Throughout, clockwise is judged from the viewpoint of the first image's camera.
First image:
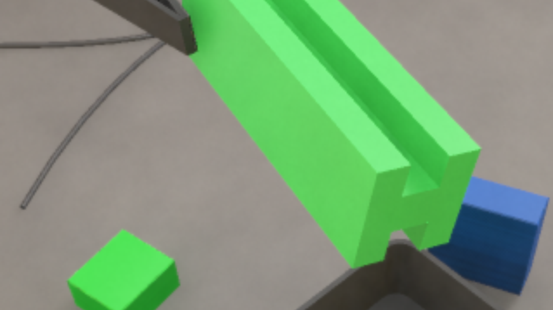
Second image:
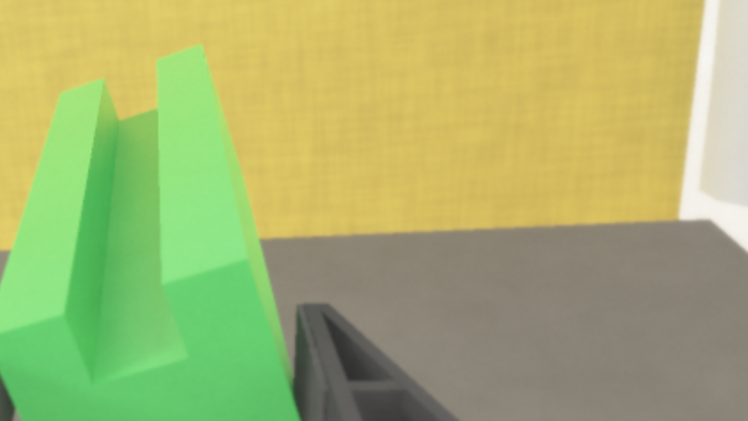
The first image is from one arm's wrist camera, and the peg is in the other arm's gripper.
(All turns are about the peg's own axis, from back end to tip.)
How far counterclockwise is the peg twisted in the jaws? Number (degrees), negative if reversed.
-17.0
